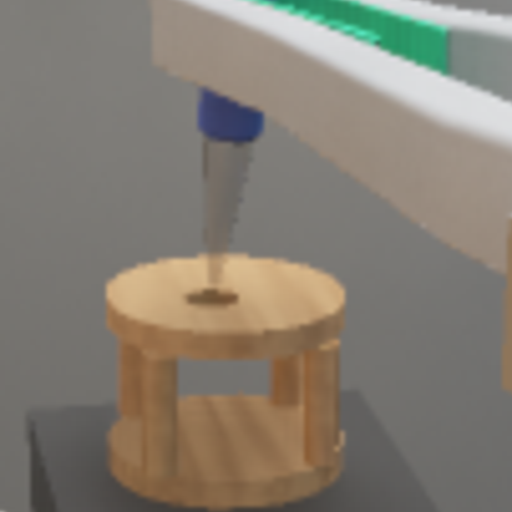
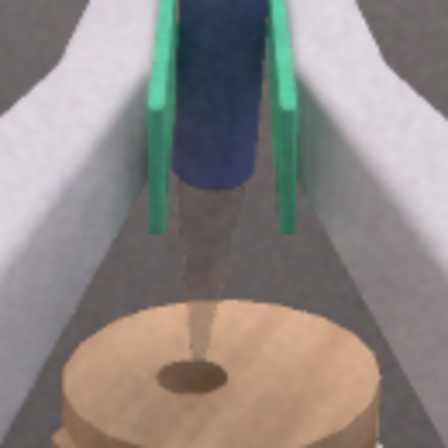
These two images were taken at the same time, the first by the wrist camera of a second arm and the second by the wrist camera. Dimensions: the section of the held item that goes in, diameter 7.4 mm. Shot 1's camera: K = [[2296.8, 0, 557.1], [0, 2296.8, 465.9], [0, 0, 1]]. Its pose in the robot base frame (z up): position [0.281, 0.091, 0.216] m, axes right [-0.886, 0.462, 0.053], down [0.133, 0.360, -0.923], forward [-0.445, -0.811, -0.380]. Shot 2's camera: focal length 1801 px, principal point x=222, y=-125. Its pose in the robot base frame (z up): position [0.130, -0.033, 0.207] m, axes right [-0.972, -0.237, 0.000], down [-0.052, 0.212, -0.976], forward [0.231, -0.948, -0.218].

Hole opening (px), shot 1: x=211, y=298
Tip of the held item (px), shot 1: x=213, y=285
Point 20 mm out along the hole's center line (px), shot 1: x=211, y=161
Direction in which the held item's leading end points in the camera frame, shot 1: [-0.16, 0.91, 0.39]
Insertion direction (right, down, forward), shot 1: [-0.05, 0.92, 0.38]
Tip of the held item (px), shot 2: x=197, y=359
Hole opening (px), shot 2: x=191, y=376
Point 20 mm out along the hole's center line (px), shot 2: x=191, y=203
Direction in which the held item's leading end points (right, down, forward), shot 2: [-0.07, 0.95, 0.30]
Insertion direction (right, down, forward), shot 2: [0.00, 0.98, 0.22]
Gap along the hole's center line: 2 mm
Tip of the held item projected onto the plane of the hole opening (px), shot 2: x=197, y=374
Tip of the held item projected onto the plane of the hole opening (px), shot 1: x=213, y=296

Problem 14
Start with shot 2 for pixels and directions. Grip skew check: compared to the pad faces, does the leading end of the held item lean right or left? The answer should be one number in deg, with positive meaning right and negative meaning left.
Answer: -4

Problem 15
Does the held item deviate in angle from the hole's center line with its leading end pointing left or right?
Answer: Left

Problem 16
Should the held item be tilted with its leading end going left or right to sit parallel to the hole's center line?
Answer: Right

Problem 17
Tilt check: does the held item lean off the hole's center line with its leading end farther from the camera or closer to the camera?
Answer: Farther

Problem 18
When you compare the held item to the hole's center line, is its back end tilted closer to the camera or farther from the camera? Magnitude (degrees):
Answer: Closer, 5°

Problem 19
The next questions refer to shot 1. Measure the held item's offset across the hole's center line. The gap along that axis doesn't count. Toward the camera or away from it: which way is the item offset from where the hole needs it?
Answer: Away

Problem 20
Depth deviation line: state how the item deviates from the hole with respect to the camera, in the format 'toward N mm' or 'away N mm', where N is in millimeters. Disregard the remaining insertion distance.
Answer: away 1 mm
